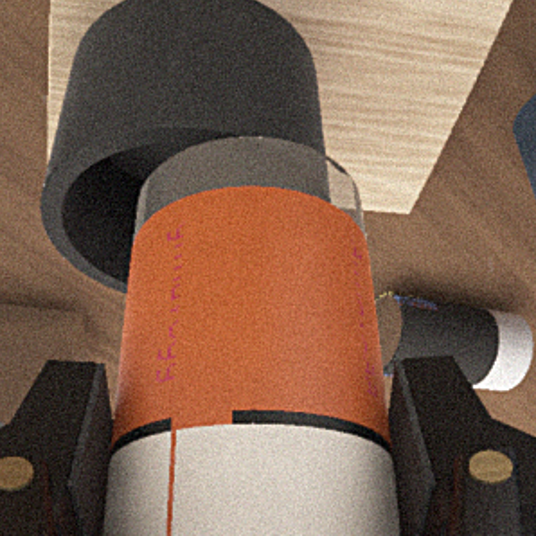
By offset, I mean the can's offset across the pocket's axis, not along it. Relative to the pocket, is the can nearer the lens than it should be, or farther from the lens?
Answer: Nearer
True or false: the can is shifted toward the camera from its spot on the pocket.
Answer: True
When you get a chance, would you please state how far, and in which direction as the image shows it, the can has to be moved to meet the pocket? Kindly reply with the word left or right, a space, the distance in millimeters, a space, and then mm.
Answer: left 10.9 mm
